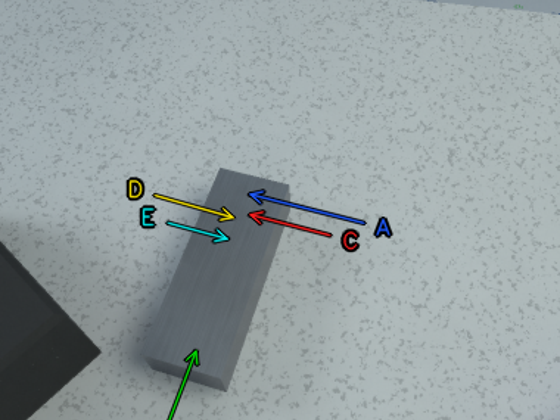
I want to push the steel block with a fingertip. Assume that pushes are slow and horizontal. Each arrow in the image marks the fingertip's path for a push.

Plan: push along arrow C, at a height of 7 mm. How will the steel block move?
It slides, and turns counterclockwise by about 25° (seen from above).
